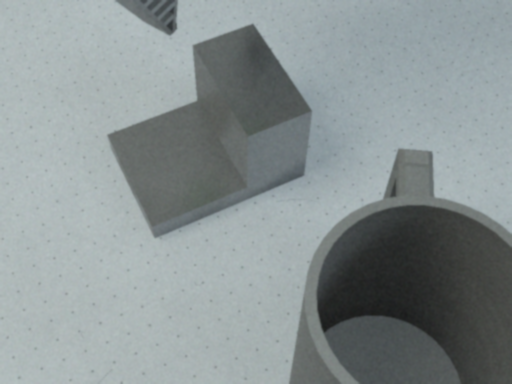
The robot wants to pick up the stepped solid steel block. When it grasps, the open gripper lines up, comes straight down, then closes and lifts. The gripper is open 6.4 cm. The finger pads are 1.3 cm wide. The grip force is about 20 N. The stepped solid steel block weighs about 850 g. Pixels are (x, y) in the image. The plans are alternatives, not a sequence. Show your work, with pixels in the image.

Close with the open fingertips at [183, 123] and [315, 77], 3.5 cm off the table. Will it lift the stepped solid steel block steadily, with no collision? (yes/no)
Way in: clear.
The fingers overlap it by 1.4 cm from their tips.
Width at the pads: 3.0 cm
Once gripped, the pads press on it head-on.
Weight: about 850 g
Center of mass: [231, 126], 0.9 cm horizontally from the middle of where it's gripped
The pads can hold that.
Answer: yes

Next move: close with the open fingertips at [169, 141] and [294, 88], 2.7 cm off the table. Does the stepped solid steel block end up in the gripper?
Way in: clear.
The fingers overlap it by 2.3 cm from their tips.
Width at the pads: 2.9 cm
Once gripped, the pads press on it head-on.
Weight: about 850 g
Center of mass: [231, 126], 1.0 cm horizontally from the middle of where it's gripped
The pads can hold that.
Answer: Yes.

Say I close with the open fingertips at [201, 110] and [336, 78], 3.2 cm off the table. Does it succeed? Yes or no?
Way in: clear.
The fingers overlap it by 1.8 cm from their tips.
Width at the pads: 3.0 cm
Once gripped, the pads press on it about 5° from head-on.
Weight: about 850 g
Center of mass: [231, 126], 1.0 cm horizontally from the middle of where it's gripped
The pads can hold that.
Answer: Yes
